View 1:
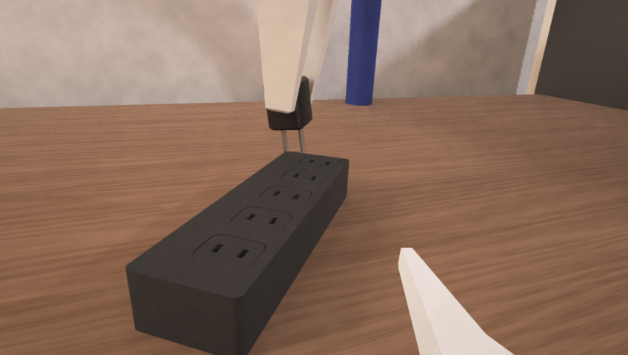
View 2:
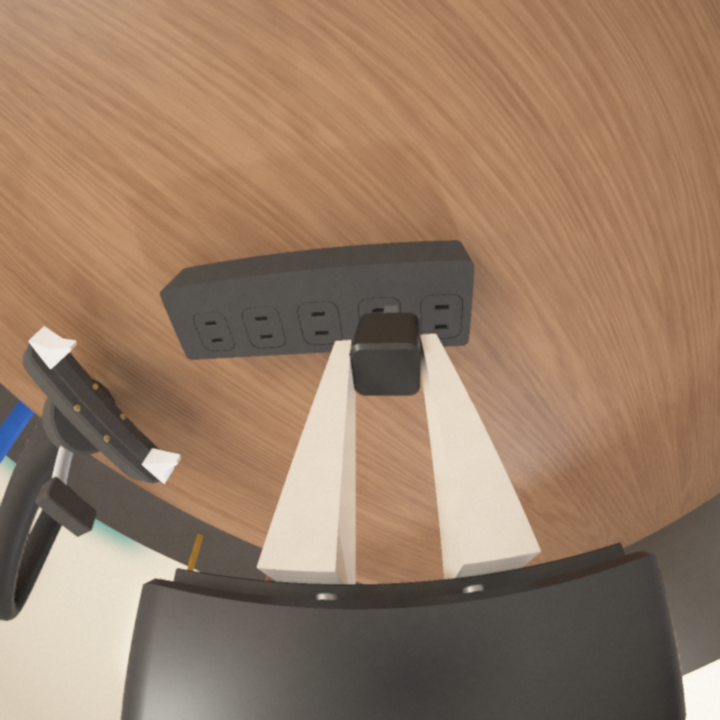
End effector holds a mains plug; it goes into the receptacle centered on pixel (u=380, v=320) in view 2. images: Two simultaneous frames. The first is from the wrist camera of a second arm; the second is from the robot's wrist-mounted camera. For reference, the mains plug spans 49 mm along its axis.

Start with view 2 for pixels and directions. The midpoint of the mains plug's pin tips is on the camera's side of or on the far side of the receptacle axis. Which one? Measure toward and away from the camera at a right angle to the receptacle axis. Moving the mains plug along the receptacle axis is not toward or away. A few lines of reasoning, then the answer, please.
View 2: tip at (391, 318), receptacle at (380, 320)
View 1: tip at (294, 150), receptacle at (304, 176)
Let g be the gap along the axis, d the offset away from view 2's camera, and s the offset to the right in view 2
s ≈ 6.0 mm
In view 2 it looks -1.0 mm out along the axis: 0.53 g + 0.85 d - 0.02 s = -1.0
In view 1 it looks 17.5 mm out along the axis: 0.93 g - 0.13 d + 0.33 s = 17.5
Solving: g = 15.2 mm, d = -10.5 mm
Final answer: Camera's side
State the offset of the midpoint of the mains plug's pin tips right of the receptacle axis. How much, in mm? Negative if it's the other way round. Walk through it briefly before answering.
Tip at (391, 318), receptacle at (380, 320)
Gap along the axis ≈ 15.1 mm
Pushed straight in, it lands at (391, 303)
Its miss has a component of 11.1 px right
Scale that way ≈ 1.85 px/mm
Offset = 11.1 / 1.85 = 6.0 mm
Final answer: 6.0
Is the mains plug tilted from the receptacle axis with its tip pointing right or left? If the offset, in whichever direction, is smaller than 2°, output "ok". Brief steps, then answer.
Tip at (391, 318)
30 mm back along its center line: (388, 348)
If it were straight, that would be at (393, 355)
The difference has a component of 5.0 px left
At about 2.34 px/mm, that's 5.0 / 2.34 = 2.1 mm
Its rear end leans asin(2.1 / 30) = 4° that way, so its tip points right
Final answer: Right
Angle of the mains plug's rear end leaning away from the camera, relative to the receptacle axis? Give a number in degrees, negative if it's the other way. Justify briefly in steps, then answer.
Tip at (391, 318)
30 mm back along its center line: (388, 348)
If it were straight, that would be at (393, 355)
The difference has a component of 6.6 px towards the camera
At about 1.86 px/mm, that's 6.6 / 1.86 = 3.5 mm
Its rear end leans asin(3.5 / 30) = 7° that way, so its tip points away from the camera
Final answer: -7
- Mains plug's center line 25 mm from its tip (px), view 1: (290, 115)
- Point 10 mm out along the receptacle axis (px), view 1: (305, 162)
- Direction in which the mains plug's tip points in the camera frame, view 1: [0.10, 0.92, 0.38]
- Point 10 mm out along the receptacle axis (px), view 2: (380, 330)
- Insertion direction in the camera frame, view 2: [0.05, -0.62, 0.78]
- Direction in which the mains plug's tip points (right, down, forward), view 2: [0.13, -0.53, 0.84]
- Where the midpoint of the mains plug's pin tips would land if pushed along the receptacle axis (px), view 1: (294, 171)
